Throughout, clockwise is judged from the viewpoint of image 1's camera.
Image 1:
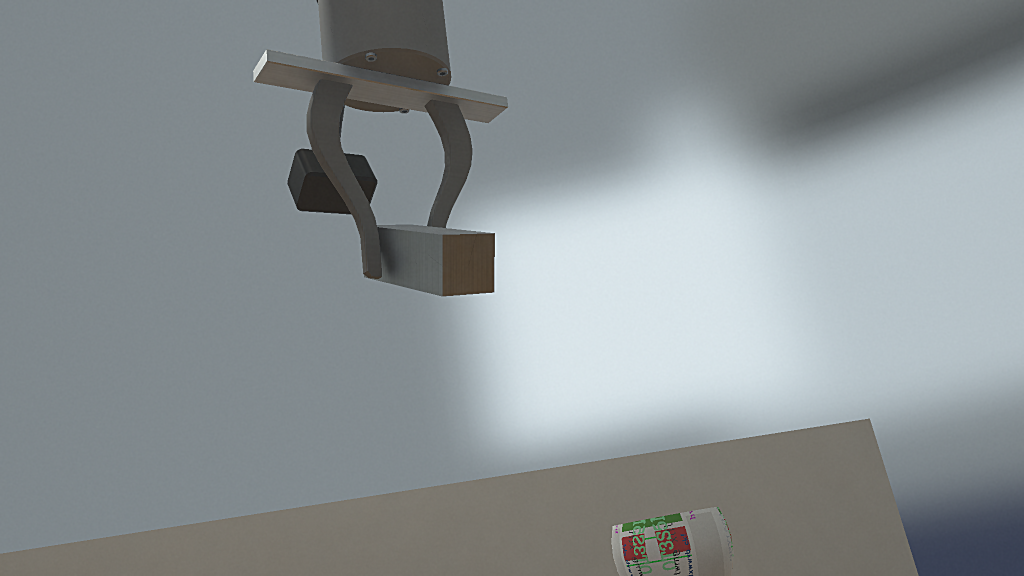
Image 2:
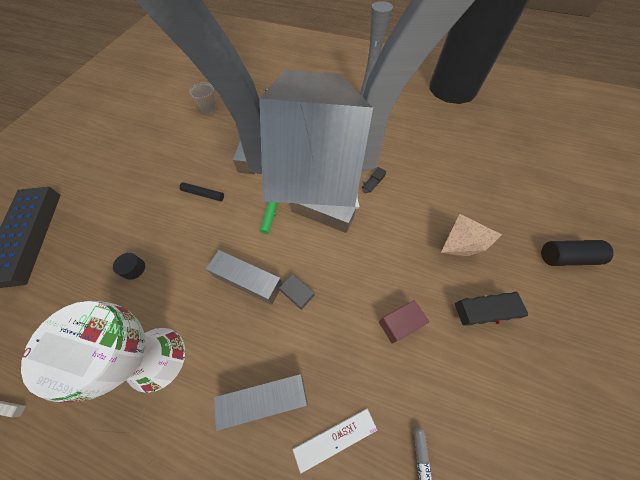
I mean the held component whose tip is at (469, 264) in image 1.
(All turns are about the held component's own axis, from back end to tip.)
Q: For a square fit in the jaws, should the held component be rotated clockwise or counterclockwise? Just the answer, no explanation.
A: Clockwise

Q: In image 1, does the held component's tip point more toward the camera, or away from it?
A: Toward

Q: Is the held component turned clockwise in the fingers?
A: No
